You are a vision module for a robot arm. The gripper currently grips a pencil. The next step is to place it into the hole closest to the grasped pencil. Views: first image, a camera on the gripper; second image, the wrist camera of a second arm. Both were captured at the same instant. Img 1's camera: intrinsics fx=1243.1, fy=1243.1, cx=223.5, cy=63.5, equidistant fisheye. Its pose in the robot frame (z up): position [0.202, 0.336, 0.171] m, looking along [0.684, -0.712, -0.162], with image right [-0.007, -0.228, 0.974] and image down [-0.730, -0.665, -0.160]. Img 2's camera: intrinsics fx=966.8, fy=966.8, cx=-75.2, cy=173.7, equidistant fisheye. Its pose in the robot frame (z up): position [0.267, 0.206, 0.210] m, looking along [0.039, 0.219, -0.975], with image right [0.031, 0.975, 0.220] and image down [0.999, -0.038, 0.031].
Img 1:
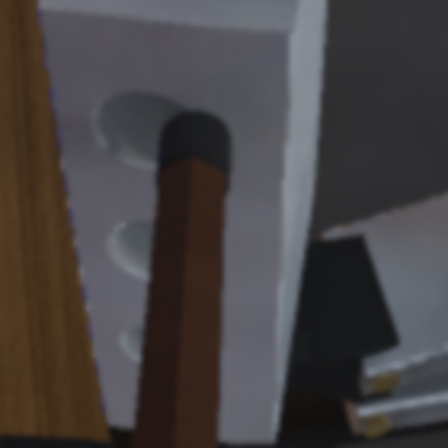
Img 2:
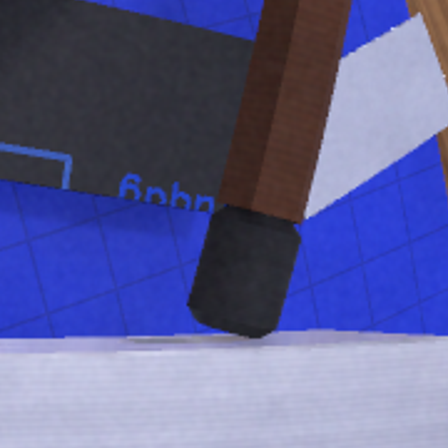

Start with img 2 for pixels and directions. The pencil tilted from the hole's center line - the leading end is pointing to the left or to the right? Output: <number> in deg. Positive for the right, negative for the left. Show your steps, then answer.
Leading end at x=228, y=329
20 mm back along its center line: x=293, y=74
If it were straight, that would be at x=219, y=70
The difference has a component of 72.3 px to the right
At about 12.72 px/mm, that's 72.3 / 12.72 = 5.7 mm
Its tail end leans asin(5.7 / 20) = 17° that way, so its leading end points to the left
Answer: -17

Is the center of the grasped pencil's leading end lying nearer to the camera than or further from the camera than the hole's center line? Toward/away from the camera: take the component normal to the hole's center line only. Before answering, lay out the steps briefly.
Img 2: leading end at x=228, y=329, hole at x=190, y=339
Img 1: leading end at x=195, y=135, hole at x=147, y=132
Let g be the gap along the axis, d the offset away from img 2's camera, and s the offset to the right in img 2
s ≈ 3.0 mm
In img 2 it looks 0.7 mm out along the axis: 1.0 g + 0.04 d = 0.7
In img 1 it looks 4.7 mm across the axis (right is positive): -1.0 d + 0.06 s = 4.7
Solving: g = 0.9 mm, d = -4.5 mm
Answer: Nearer

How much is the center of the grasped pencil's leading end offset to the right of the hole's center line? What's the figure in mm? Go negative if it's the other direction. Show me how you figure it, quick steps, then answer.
Leading end at x=228, y=329, hole at x=190, y=339
Gap along the axis ≈ 0.9 mm
Pushed straight in, it lands at x=228, y=341
Its miss has a component of 37.5 px to the right
Scale that way ≈ 12.63 px/mm
Offset = 37.5 / 12.63 = 3.0 mm
Answer: 3.0

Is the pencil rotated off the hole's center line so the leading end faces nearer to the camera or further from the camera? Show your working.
If it were straight, the pencil would be seen about 88° from end-on
It's seen about 85° from end-on
Its tail end leans 88 - 85 = 3° nearer to the camera, so its leading end points further from the camera
Answer: Further

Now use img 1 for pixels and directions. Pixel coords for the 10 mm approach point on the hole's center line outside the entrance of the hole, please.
x=126, y=208

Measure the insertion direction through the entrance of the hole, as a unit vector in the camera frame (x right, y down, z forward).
[0.16, -0.70, 0.70]

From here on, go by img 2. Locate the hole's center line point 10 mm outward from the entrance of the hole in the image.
x=188, y=216

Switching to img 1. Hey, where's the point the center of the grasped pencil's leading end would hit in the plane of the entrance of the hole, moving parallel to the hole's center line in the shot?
x=197, y=128
